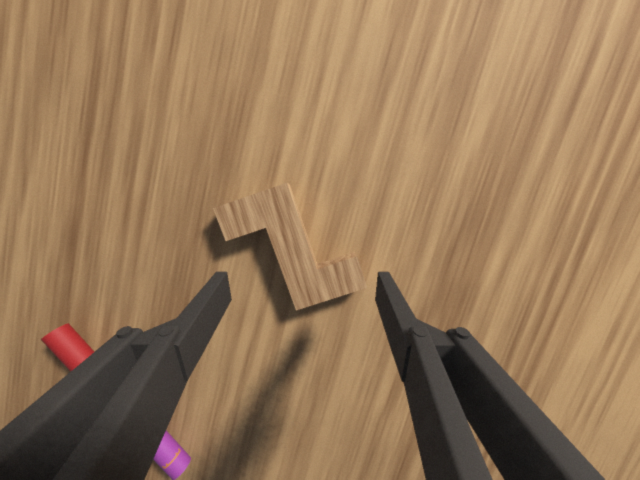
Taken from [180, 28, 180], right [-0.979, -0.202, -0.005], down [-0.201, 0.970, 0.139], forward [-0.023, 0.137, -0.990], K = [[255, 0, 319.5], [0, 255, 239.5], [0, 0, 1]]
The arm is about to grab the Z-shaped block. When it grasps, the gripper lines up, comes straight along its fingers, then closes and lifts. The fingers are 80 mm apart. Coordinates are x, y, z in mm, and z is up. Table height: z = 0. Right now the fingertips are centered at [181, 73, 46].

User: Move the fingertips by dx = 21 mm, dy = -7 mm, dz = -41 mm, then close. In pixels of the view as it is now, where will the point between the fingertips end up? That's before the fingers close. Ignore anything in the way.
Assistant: [279, 252]

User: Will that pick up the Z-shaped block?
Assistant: No.

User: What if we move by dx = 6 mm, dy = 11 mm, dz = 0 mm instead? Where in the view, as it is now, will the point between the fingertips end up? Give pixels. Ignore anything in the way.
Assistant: [288, 302]

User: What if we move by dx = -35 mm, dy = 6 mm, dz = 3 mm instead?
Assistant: [363, 312]

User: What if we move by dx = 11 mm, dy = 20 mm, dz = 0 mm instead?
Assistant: [276, 315]

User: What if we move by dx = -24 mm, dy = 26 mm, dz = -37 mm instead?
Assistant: [332, 310]

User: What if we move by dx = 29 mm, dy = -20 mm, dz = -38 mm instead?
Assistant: [270, 231]

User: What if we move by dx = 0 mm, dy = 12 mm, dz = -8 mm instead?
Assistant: [300, 301]

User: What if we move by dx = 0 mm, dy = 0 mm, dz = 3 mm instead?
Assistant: [302, 287]
